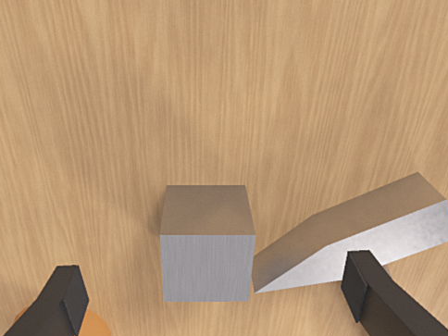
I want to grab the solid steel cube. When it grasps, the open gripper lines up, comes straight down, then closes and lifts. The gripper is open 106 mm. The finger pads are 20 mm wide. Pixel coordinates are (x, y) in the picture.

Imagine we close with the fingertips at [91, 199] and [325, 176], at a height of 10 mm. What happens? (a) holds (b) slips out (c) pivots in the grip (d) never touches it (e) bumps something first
a
